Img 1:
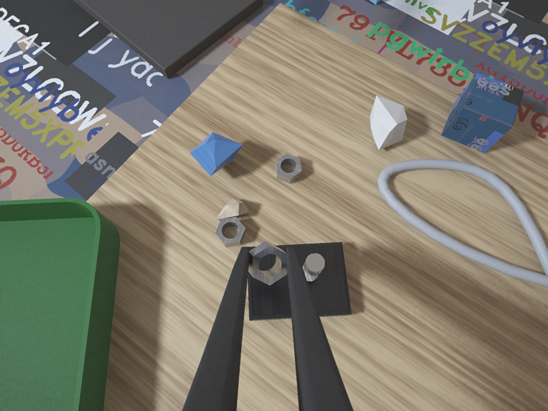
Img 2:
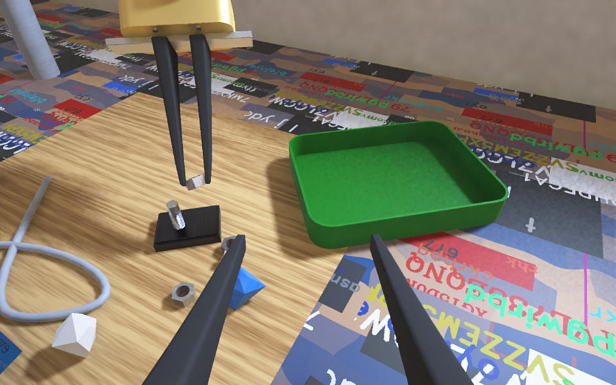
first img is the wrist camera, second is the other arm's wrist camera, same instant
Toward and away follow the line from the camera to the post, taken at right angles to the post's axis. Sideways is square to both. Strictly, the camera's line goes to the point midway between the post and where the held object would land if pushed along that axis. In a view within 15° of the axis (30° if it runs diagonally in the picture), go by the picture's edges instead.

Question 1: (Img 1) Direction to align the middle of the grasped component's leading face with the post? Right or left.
Right
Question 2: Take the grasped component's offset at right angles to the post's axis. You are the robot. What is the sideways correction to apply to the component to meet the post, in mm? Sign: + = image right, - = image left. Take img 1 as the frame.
+25.3 mm
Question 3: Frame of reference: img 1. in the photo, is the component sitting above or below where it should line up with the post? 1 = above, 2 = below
2
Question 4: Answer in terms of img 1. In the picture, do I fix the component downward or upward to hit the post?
Fix it upward in the picture.
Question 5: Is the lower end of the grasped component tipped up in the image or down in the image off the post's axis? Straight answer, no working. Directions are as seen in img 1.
Up
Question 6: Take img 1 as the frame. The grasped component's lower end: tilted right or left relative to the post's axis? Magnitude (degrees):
Left, 15.9°
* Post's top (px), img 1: (315,262)
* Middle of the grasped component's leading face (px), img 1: (265,259)
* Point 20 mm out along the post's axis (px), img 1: (320,252)
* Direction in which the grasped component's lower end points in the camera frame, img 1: [-0.27, -0.15, 0.95]
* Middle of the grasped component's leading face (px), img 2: (198,186)
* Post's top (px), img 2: (171,203)
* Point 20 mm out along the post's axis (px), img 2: (165,185)
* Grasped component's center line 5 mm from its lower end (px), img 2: (196,181)
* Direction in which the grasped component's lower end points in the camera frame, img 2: [0.35, 0.92, 0.20]
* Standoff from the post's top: 14.2 mm
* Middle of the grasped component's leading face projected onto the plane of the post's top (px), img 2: (201,199)
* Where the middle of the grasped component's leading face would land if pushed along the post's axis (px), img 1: (265,266)
